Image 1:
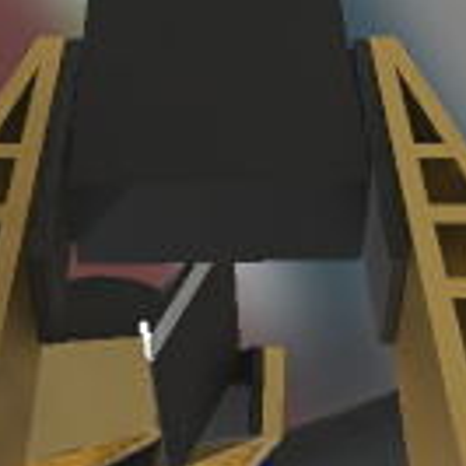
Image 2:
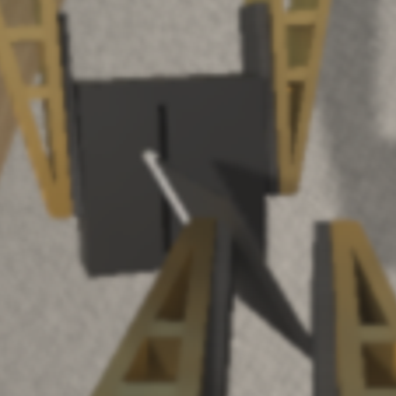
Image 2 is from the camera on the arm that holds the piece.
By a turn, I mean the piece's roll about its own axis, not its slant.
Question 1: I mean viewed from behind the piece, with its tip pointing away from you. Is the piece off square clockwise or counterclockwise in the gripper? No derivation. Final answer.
counterclockwise

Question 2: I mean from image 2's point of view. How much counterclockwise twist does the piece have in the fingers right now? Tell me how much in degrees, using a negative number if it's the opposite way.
31

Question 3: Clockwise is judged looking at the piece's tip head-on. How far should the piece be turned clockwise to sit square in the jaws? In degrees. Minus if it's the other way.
-31

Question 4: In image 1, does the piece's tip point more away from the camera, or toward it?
toward
